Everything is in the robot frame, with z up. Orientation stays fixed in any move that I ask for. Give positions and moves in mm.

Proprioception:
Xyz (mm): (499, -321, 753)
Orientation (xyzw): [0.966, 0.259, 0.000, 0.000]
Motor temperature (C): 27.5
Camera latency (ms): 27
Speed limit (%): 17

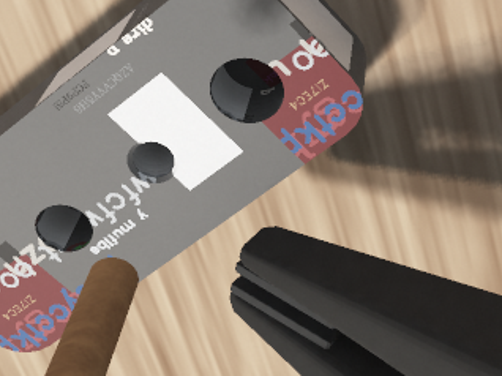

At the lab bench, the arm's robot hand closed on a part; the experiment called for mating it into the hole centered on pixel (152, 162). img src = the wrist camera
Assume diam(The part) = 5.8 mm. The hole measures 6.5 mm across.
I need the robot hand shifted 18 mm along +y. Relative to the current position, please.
(0, 18, 0)

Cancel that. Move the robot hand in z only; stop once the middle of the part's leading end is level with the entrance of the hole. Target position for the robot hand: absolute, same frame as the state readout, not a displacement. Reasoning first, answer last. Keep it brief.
Now at (499, -321, 753)
Move by (0, 0, -34)
x: 499 + 0 = 499
y: -321 + 0 = -321
z: 753 - 34 = 719
=> (499, -321, 719)
